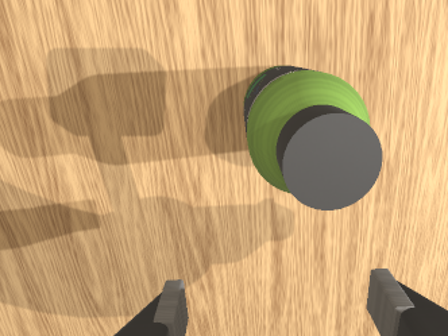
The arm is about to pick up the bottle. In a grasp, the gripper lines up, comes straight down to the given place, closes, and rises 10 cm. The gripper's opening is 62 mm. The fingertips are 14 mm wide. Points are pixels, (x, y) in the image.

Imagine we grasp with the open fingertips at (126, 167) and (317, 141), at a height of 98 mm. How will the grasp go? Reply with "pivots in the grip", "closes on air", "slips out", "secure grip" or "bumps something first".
bumps something first
